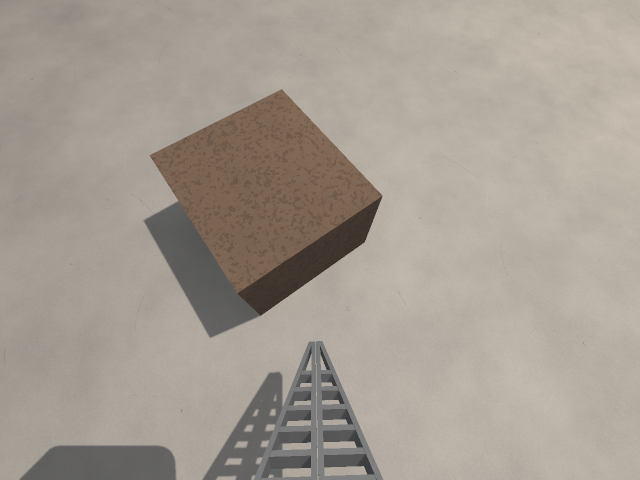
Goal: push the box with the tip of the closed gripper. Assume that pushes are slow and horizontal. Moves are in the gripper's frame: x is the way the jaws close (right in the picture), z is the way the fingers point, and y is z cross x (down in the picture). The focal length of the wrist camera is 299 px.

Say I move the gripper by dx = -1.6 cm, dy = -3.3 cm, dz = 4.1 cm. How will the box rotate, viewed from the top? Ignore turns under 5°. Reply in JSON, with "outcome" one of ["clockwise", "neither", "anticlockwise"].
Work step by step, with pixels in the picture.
The push goes from [315, 344] to [279, 226].
In the picture, it goes mostly up.
The center of mass is at [271, 204]. Projected to the push's height, it's at [265, 184].
The push's line passes through the center of mass.
Pushing up, through the center of mass, slides it with almost no turn.
Answer: {"outcome": "neither"}

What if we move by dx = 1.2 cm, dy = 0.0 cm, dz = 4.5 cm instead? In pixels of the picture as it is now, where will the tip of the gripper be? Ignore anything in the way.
[336, 278]

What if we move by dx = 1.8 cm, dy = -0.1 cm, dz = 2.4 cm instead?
[354, 301]
